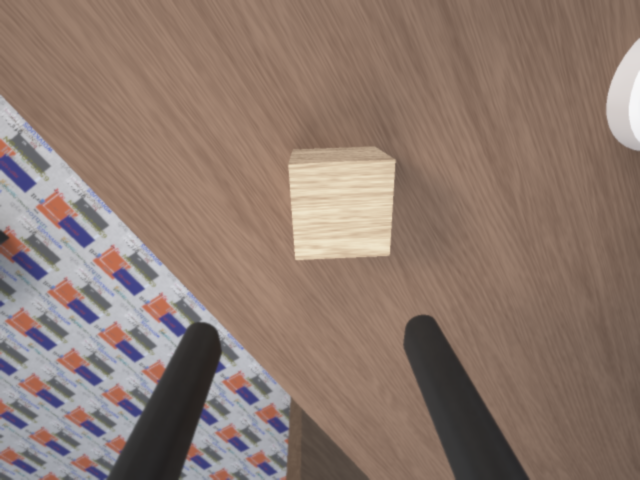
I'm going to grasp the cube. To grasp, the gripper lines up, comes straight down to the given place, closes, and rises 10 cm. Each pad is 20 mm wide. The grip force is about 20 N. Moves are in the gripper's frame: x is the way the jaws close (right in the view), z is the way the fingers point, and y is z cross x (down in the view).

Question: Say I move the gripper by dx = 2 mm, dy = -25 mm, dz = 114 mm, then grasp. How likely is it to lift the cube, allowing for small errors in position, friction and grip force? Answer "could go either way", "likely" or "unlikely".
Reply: unlikely

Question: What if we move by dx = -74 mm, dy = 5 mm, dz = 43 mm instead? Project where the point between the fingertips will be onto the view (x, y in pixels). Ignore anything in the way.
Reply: (164, 291)

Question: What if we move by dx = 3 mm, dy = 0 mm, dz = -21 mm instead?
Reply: (323, 380)

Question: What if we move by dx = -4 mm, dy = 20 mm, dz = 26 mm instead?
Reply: (304, 332)

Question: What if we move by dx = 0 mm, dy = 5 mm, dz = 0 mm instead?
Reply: (313, 346)
